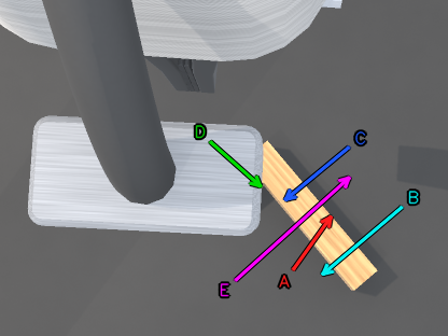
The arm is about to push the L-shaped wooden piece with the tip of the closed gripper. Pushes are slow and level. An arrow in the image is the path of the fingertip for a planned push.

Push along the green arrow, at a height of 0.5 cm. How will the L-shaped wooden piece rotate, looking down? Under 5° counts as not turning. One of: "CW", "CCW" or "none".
none
